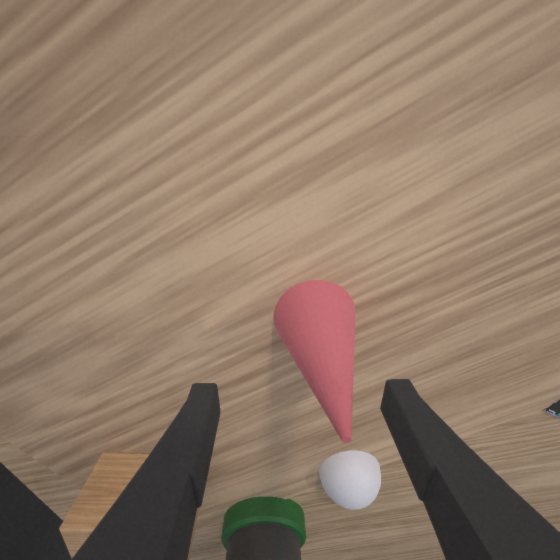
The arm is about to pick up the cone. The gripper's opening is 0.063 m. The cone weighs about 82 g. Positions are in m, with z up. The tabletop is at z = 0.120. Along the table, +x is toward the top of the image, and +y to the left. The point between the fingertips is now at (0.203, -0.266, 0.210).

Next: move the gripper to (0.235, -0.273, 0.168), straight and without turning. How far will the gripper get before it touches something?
All the way

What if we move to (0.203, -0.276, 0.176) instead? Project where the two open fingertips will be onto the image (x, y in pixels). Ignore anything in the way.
(252, 342) and (377, 340)

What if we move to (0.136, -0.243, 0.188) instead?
(195, 456) and (309, 453)

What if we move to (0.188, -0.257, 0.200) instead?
(206, 407) and (349, 403)

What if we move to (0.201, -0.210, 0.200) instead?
(88, 386) and (240, 383)
